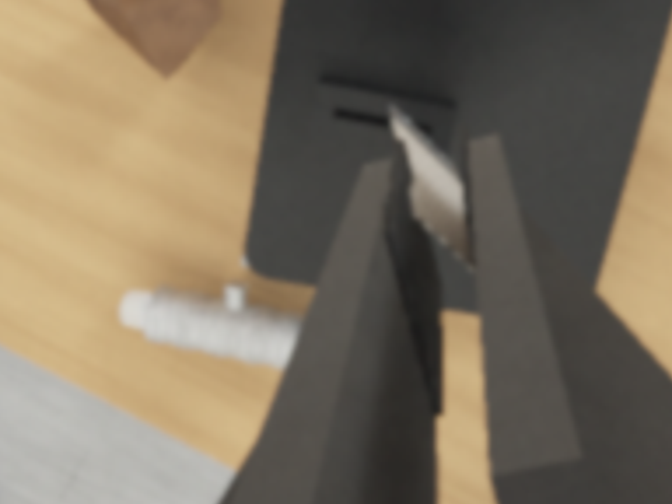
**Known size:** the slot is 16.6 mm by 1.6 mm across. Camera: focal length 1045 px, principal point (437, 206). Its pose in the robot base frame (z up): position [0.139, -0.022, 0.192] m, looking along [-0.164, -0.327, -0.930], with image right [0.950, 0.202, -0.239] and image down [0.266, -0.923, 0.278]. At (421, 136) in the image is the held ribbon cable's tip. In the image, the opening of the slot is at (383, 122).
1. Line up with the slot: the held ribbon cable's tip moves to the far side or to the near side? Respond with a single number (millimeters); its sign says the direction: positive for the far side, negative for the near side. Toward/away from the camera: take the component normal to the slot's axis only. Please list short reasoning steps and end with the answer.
Tip at (421, 136), slot at (383, 122)
Gap along the axis ≈ 2.4 mm
Pushed straight in, it lands at (421, 132)
Its miss has a component of 8.5 px to the far side
Scale that way ≈ 5.64 px/mm
Offset = 8.5 / 5.64 = 1.5 mm
Answer: -1.5
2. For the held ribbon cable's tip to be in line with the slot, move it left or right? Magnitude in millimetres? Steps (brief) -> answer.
Tip at (421, 136), slot at (383, 122)
Gap along the axis ≈ 2.4 mm
Pushed straight in, it lands at (421, 132)
Its miss has a component of 38.6 px right
Scale that way ≈ 5.84 px/mm
Offset = 38.6 / 5.84 = 6.6 mm
Answer: left, 6.6 mm
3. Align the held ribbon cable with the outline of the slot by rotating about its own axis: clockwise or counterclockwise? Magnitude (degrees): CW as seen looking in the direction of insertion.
counterclockwise, 35°
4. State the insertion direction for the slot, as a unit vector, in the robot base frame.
[-0.27, 0.00, -0.96]
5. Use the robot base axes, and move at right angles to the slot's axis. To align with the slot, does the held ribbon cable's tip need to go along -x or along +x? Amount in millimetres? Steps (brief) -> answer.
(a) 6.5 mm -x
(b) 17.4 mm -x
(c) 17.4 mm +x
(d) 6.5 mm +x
Move right ≈ -6.6 mm, along [0.95, 0.17, -0.26]
Move to the far side ≈ -1.5 mm, along [0.16, -0.99, -0.05]
x: -6.6 × 0.95 + -1.5 × 0.16 = -6.5 mm
Answer: a
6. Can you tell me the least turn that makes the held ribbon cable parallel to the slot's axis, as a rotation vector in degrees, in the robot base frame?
[2, -4, -1]
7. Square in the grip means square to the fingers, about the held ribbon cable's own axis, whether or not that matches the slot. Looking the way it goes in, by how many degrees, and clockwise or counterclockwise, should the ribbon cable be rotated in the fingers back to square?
It should be rotated 30° clockwise back to square.
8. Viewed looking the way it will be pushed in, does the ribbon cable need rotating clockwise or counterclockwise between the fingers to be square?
clockwise
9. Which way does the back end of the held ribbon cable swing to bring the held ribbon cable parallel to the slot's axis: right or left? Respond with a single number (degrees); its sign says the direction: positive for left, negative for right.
+4
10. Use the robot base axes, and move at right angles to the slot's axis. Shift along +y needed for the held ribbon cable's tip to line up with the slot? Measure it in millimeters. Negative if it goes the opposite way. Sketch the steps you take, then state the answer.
Move right ≈ -6.6 mm, along [0.95, 0.17, -0.26]
Move to the far side ≈ -1.5 mm, along [0.16, -0.99, -0.05]
y: -6.6 × 0.17 + -1.5 × -0.99 = 0.4 mm
Answer: +0.4
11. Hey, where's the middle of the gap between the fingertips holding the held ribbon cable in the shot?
(450, 207)
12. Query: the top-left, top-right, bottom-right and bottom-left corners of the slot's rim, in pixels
(336, 109), (431, 127), (429, 136), (334, 117)
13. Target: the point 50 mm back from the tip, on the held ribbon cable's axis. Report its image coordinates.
(453, 238)
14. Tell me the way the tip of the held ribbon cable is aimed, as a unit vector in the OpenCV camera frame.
[-0.09, -0.32, 0.94]
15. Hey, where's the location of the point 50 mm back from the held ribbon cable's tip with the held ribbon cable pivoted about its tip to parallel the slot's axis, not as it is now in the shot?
(426, 246)
